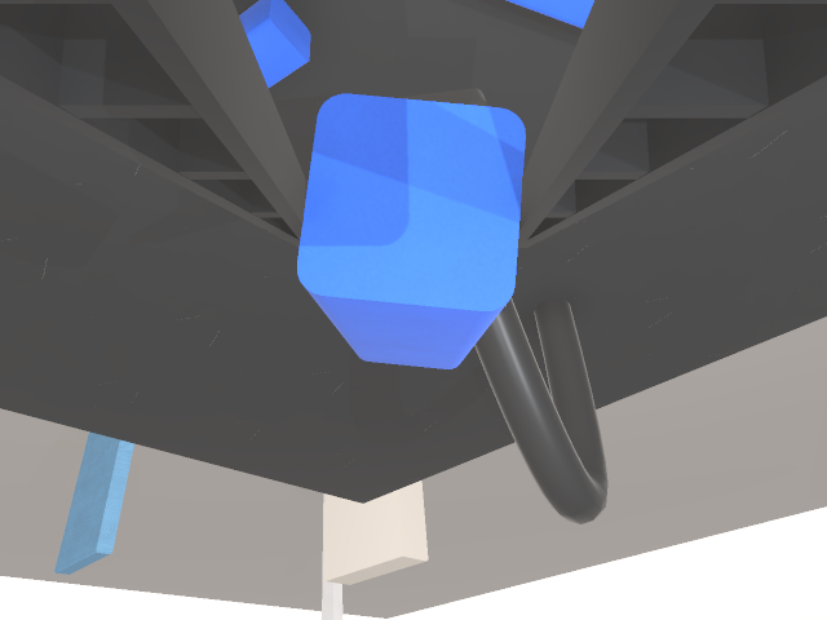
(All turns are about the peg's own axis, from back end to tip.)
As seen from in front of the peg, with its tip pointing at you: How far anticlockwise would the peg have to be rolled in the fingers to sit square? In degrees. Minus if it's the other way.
-5.7
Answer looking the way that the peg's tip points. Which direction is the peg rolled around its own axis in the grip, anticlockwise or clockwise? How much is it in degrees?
clockwise, 5.7°
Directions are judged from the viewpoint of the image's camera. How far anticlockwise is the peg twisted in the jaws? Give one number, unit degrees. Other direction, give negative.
-5.7
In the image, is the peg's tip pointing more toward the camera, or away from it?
away
